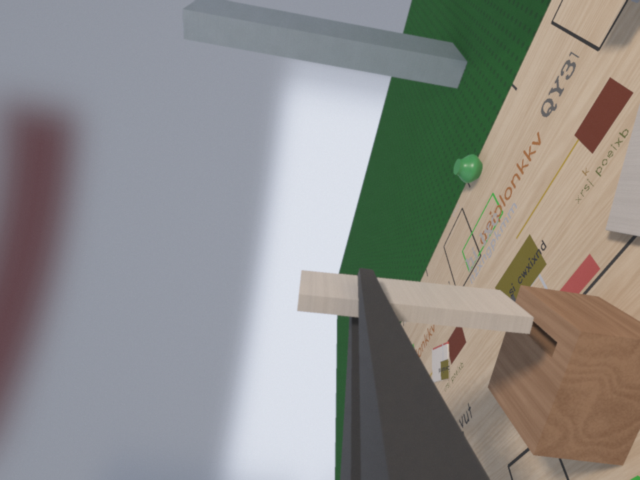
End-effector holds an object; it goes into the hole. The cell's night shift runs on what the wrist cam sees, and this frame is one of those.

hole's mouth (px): (535, 332)
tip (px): (514, 310)
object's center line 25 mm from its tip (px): (456, 304)
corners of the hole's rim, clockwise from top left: (521, 310), (556, 342), (551, 357), (516, 324)
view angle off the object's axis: 61 degrees
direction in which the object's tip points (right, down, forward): [0.99, 0.10, 0.04]
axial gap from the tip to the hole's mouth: 20 mm
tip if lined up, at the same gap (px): (493, 326)
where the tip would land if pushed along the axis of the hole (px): (559, 316)
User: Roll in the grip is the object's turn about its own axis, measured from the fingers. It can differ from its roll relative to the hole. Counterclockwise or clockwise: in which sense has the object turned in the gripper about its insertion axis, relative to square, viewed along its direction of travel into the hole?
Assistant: Counterclockwise
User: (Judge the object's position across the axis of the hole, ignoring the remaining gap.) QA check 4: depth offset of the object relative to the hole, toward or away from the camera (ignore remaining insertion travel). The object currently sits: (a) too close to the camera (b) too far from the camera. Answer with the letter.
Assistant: a
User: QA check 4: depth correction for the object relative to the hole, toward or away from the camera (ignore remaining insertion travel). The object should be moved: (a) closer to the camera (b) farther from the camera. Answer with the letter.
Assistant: b
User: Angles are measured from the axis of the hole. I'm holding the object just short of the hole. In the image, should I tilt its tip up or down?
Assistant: Down
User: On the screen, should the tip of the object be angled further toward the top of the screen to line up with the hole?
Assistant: No
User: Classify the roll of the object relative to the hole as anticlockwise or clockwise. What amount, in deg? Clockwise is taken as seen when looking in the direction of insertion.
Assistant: 2 degrees anticlockwise
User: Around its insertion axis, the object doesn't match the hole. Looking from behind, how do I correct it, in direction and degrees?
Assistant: Clockwise by 2°
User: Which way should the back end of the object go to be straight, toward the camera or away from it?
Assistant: Toward the camera, by 2°.
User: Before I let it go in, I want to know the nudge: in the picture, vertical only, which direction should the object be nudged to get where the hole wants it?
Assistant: Down
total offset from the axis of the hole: 18 mm
